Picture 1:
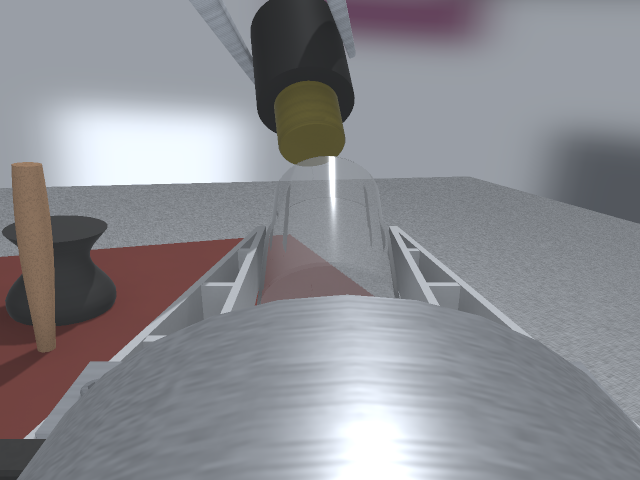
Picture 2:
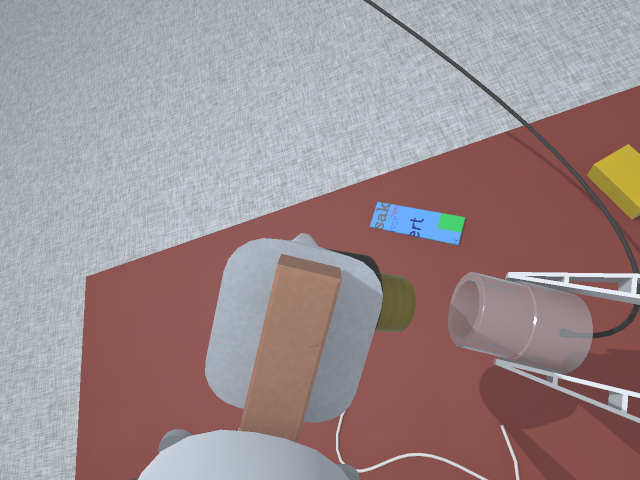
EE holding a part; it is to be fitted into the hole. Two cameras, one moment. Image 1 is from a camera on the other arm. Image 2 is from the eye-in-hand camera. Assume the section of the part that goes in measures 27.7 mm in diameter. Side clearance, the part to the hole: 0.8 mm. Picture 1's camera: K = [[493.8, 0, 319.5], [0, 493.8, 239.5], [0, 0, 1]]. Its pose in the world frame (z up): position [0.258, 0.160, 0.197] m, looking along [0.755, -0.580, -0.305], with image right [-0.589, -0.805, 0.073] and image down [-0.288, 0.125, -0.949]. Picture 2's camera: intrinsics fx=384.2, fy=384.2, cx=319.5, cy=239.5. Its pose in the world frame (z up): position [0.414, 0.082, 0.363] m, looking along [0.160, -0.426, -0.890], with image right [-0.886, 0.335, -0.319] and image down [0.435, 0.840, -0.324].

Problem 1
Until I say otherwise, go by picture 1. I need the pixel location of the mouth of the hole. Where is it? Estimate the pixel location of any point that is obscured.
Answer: (326, 199)

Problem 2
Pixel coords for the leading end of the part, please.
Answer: (312, 146)

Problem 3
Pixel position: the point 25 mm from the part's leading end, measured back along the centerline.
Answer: (305, 101)

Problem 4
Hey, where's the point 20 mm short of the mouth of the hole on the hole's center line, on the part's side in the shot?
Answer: (326, 167)

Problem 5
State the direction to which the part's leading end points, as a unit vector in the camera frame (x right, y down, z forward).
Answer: [0.13, 0.87, -0.48]

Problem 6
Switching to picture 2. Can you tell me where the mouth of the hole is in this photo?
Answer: (464, 308)

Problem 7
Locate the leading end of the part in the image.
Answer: (399, 304)

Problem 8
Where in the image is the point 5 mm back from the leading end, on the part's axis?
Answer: (390, 303)

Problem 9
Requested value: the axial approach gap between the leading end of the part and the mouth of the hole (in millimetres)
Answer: 33.1 mm

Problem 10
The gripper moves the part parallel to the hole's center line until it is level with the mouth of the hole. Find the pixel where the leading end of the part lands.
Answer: (463, 319)

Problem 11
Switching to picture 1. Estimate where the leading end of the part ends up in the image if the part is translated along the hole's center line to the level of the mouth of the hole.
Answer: (311, 196)

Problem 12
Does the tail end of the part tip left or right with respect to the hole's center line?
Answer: Left

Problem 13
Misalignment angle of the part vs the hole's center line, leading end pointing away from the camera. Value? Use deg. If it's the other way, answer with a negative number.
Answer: 17.9

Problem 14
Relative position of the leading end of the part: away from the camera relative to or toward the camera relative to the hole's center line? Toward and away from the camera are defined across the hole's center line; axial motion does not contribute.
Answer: Toward

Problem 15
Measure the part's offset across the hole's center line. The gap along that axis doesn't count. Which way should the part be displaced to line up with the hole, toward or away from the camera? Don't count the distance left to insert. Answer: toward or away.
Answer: away

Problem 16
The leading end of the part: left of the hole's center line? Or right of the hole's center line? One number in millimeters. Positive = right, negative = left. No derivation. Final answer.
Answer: -5.5

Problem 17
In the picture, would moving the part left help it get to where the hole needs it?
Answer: No

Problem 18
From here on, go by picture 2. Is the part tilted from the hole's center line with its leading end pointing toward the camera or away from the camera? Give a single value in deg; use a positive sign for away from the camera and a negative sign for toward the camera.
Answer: 18.4

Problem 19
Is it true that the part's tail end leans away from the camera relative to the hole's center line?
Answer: No
